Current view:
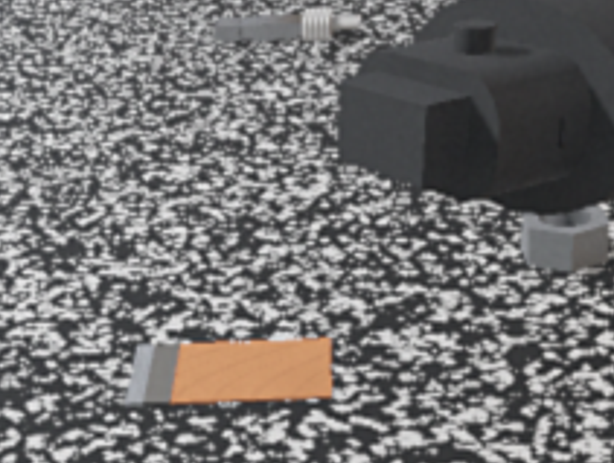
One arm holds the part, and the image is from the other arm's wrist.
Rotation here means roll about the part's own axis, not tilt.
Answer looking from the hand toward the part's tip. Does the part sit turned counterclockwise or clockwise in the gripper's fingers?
Counterclockwise
